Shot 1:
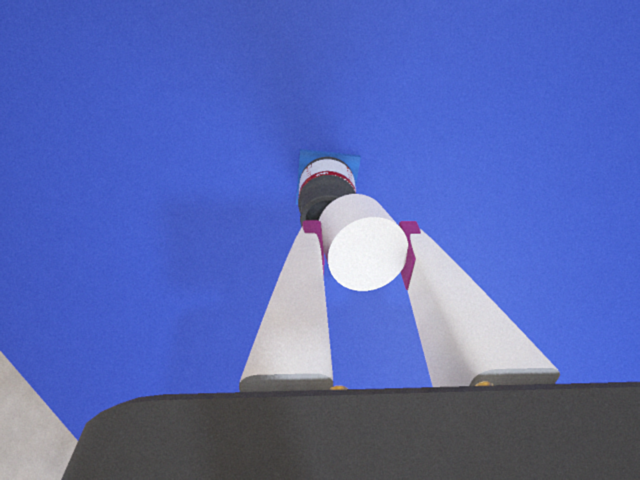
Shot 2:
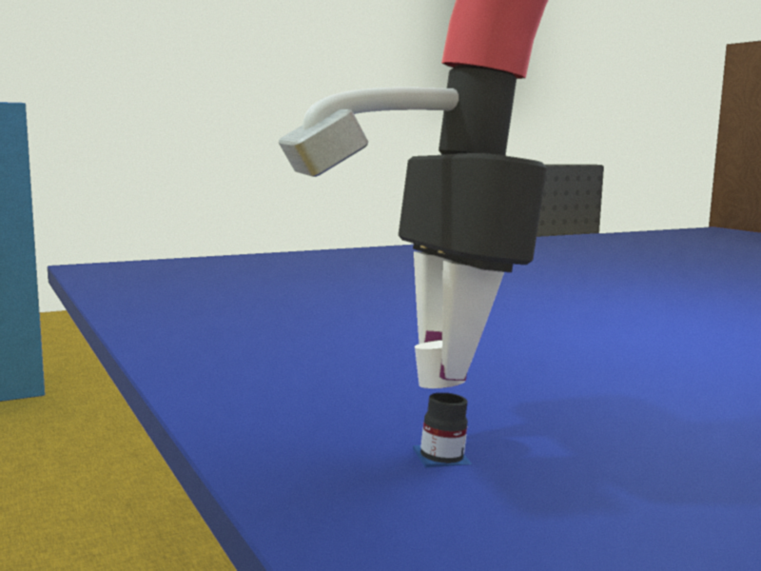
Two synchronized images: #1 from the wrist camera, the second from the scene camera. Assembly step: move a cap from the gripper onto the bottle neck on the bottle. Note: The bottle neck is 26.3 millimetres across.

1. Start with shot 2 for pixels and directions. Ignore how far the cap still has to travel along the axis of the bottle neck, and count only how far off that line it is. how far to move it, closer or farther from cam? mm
closer, 9.3 mm
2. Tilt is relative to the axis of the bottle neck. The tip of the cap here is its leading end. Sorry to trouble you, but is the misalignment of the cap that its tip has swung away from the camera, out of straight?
No
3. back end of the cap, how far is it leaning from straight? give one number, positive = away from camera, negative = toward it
+4.5°
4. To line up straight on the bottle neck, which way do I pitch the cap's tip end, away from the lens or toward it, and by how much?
Away from the lens, 4.5°
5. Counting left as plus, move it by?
-5.3 mm
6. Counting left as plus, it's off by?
5.3 mm
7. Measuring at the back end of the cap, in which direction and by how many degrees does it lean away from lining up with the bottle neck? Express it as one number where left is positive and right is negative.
+12.5°
